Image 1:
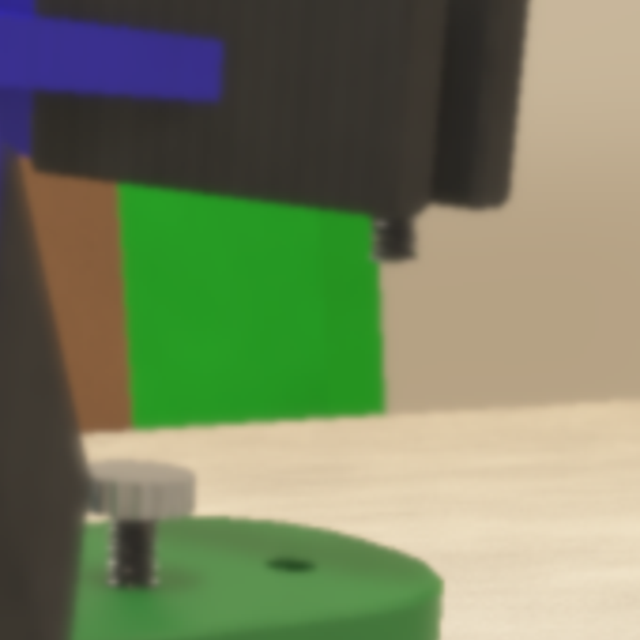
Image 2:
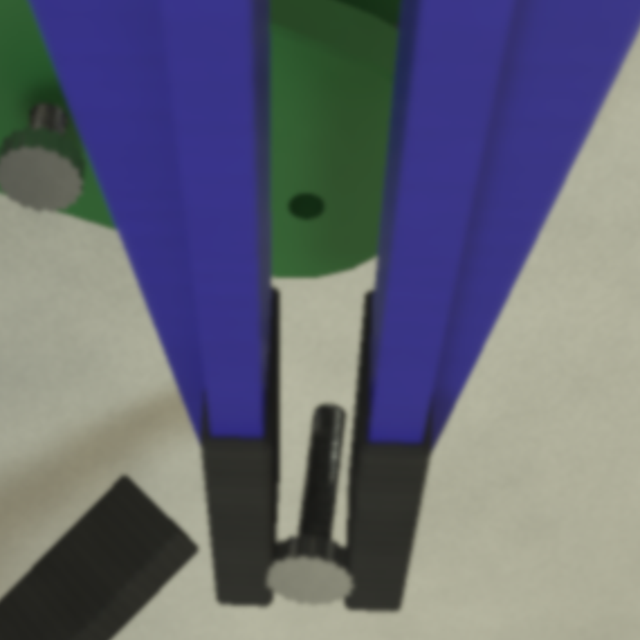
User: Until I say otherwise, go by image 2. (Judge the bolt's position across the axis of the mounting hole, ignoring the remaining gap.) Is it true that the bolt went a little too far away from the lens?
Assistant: Yes
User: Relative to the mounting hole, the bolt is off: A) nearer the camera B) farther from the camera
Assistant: B
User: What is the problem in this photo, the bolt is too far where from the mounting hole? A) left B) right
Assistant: B
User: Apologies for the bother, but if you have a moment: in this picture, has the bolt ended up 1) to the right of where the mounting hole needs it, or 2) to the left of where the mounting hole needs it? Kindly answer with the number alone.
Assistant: 1
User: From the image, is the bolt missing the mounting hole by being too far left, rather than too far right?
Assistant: No
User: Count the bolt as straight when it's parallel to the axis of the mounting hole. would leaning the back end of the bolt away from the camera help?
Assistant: yes
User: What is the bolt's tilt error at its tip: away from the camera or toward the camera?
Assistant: The tip is off by 4° away from the camera.
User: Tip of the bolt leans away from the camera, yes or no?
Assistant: Yes
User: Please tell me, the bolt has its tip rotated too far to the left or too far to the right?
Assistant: Too far to the right.
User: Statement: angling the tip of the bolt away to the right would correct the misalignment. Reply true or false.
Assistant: false
